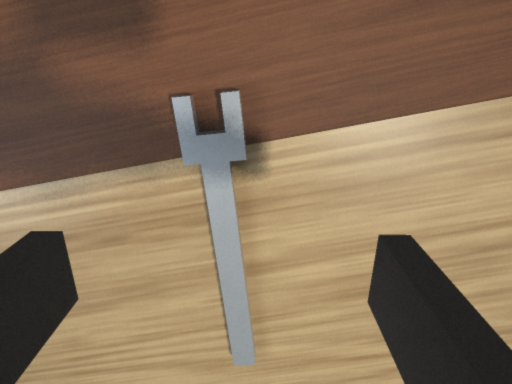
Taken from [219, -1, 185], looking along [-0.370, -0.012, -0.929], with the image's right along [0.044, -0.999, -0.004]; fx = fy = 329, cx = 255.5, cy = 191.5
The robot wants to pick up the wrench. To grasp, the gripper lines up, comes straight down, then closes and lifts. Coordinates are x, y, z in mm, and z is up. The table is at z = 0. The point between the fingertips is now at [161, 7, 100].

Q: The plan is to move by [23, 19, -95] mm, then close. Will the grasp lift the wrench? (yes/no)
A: yes

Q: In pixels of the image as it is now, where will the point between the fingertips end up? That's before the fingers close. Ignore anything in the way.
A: [204, 126]

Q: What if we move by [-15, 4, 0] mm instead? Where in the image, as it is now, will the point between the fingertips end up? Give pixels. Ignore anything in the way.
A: [209, 303]

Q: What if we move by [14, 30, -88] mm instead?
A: [183, 146]

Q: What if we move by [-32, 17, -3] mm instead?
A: [173, 336]
